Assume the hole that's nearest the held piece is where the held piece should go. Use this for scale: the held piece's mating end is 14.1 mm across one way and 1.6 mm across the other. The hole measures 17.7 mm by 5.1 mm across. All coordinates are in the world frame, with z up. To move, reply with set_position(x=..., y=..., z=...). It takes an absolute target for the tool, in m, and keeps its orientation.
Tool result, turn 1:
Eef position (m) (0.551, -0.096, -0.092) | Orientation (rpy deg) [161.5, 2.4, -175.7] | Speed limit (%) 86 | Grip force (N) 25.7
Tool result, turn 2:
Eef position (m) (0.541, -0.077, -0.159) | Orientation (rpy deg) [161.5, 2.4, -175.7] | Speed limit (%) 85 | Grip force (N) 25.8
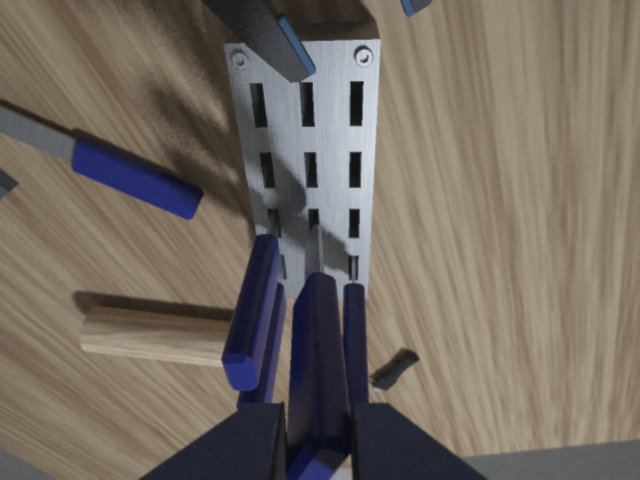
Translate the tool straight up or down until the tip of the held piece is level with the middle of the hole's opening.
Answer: set_position(x=0.541, y=-0.077, z=-0.169)

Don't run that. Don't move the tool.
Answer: set_position(x=0.541, y=-0.077, z=-0.159)

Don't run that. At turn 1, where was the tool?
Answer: (0.551, -0.096, -0.092)
